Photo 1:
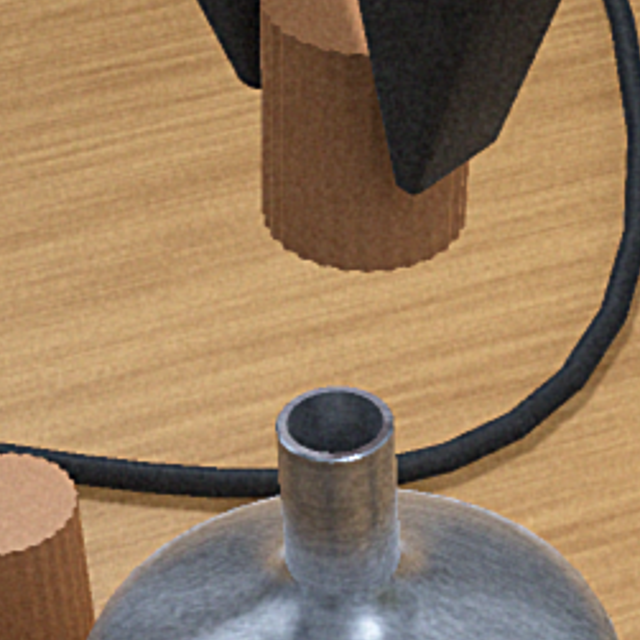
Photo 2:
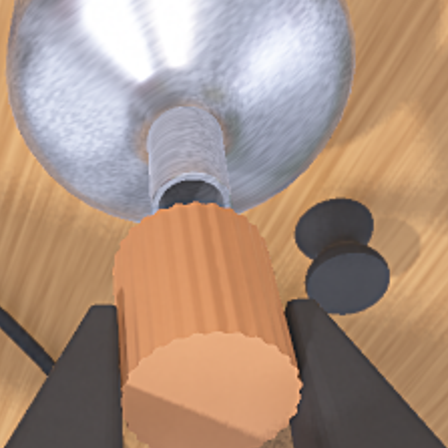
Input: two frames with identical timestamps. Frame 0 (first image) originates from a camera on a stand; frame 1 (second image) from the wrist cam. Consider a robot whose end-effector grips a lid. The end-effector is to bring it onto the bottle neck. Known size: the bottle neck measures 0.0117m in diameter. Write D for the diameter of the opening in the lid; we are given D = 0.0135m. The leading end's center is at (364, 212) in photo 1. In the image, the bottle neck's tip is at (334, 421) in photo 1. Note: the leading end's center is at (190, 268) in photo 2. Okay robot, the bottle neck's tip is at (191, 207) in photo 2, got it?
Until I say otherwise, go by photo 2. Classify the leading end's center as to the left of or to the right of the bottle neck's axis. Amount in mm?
left, 0.8 mm
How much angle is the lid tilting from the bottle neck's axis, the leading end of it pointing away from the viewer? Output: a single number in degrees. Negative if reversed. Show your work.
If it were straight, the lid would be seen about 40° from end-on
It's seen about 38° from end-on
Its tail end leans 40 - 38 = 2° toward the viewer, so its leading end points away from the viewer
Answer: +2
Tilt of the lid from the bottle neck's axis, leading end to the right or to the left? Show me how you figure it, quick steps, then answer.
Leading end at (190, 268)
20 mm back along its center line: (207, 379)
If it were straight, that would be at (201, 386)
The difference has a component of 6.8 px to the right
At about 9.22 px/mm, that's 6.8 / 9.22 = 0.7 mm
Its tail end leans asin(0.7 / 20) = 2° that way, so its leading end points to the left
Answer: left
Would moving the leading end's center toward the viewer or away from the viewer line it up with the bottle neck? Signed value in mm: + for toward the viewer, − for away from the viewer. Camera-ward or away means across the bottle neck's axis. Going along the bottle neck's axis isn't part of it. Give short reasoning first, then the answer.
Photo 2: leading end at (190, 268), bottle neck at (191, 207)
Photo 1: leading end at (364, 212), bottle neck at (334, 421)
Let g be the gap along the axis, d the offset away from photo 2's camera, and s the offset to the right in photo 2
s ≈ -0.8 mm
In photo 2 it looks 7.4 mm out along the axis: 0.59 g + 0.81 d = 7.4
In photo 1 it looks 19.7 mm out along the axis: 0.77 g - 0.45 d - 0.45 s = 19.7
Solving: g = 21.4 mm, d = -6.4 mm
Answer: -6.4
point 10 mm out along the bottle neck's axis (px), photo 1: (330, 341)
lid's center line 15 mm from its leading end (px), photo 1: (367, 76)
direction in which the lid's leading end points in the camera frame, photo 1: [-0.04, 0.75, 0.66]
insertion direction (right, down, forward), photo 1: [0.01, 0.74, 0.67]
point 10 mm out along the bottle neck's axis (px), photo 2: (195, 251)
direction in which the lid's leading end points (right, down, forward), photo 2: [-0.03, -0.69, 0.73]
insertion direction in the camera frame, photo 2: [0.00, -0.72, 0.69]
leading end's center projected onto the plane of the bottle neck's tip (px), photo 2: (182, 170)
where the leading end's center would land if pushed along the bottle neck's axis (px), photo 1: (372, 387)
